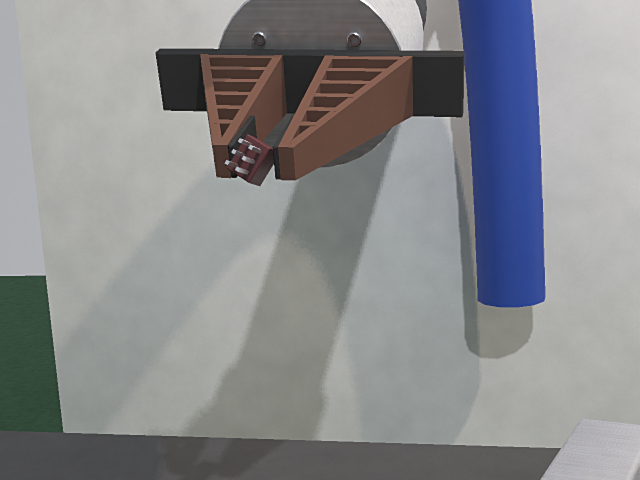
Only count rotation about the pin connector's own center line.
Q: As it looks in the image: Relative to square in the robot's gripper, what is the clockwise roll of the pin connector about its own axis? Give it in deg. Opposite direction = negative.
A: 30
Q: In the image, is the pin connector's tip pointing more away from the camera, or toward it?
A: Toward
